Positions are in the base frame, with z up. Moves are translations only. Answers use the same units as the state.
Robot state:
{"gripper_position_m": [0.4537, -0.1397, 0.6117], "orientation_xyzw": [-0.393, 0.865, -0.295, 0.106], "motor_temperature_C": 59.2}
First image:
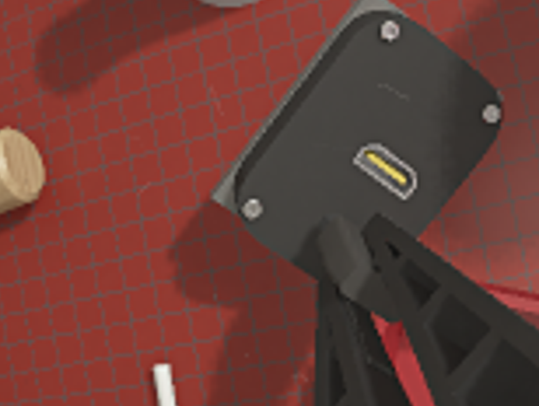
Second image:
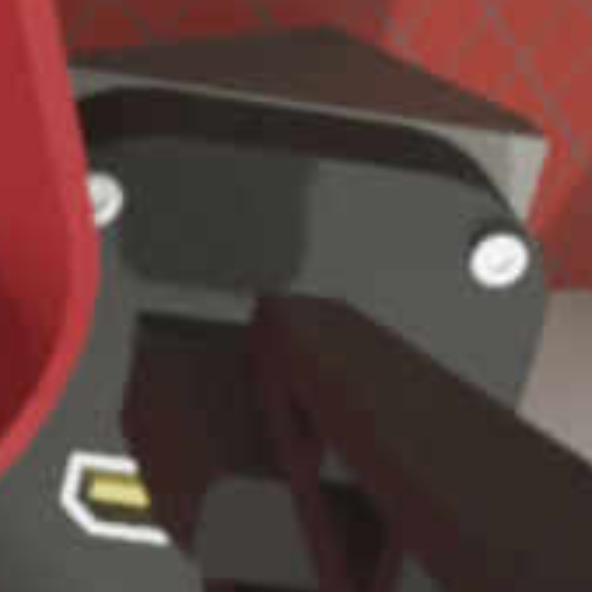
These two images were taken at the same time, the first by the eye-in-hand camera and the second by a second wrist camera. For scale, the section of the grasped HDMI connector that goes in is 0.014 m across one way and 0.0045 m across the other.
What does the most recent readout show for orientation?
[-0.393, 0.865, -0.295, 0.106]

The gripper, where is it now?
[0.4537, -0.1397, 0.6117]
